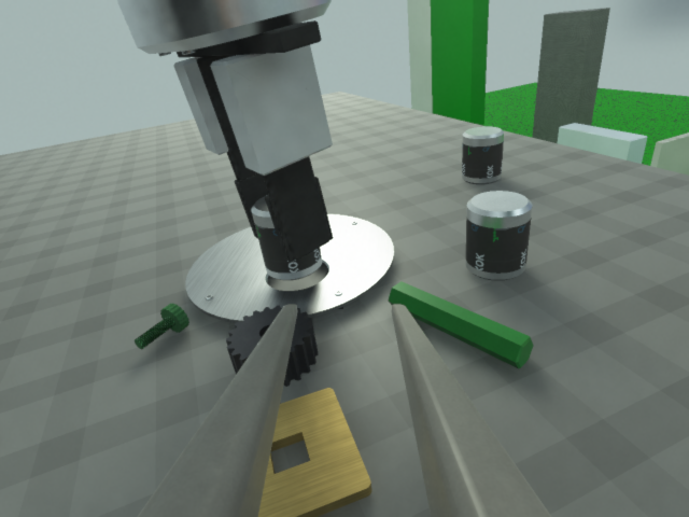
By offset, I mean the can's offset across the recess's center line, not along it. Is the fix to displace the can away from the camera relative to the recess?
Yes
